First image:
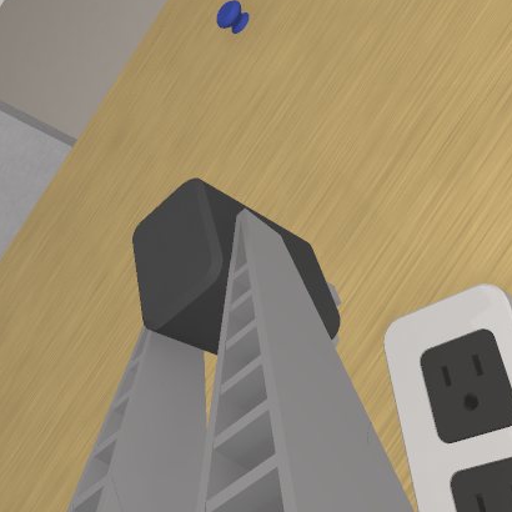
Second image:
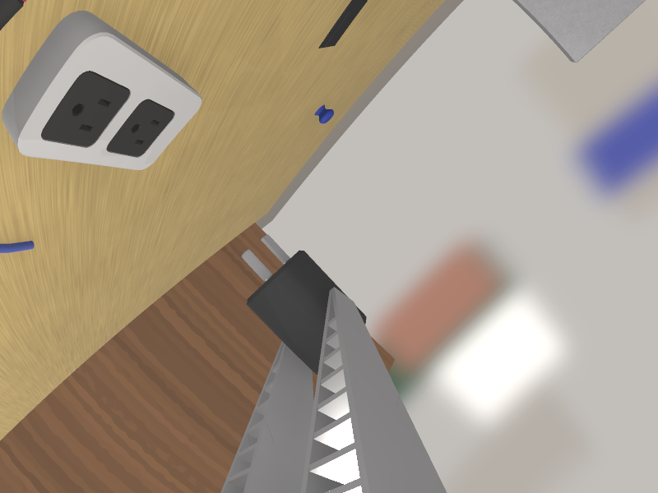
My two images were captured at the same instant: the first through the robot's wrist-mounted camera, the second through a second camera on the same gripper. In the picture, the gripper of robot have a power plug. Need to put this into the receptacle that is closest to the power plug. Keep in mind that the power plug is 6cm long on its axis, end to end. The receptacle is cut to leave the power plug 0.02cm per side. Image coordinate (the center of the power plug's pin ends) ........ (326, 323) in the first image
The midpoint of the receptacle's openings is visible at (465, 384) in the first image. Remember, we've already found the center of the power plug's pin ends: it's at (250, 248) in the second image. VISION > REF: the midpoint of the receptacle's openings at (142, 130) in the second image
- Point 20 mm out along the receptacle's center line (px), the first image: (435, 371)
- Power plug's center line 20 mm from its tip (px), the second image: (281, 282)
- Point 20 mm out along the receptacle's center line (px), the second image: (166, 156)
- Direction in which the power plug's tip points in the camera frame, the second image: [-0.68, -0.73, -0.05]
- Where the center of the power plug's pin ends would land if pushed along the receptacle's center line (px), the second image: (140, 131)
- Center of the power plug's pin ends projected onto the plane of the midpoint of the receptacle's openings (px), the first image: (467, 385)
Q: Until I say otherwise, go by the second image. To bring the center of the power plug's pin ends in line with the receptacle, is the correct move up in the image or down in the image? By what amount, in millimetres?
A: 0.9 mm up
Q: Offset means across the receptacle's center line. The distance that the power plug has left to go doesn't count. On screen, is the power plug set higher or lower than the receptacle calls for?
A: lower
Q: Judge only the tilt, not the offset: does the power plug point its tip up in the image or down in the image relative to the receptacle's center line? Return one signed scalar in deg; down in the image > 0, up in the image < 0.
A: -2
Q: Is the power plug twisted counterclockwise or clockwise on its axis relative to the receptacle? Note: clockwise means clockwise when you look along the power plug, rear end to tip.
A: Counterclockwise
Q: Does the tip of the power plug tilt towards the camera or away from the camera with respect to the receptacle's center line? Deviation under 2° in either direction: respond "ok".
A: ok
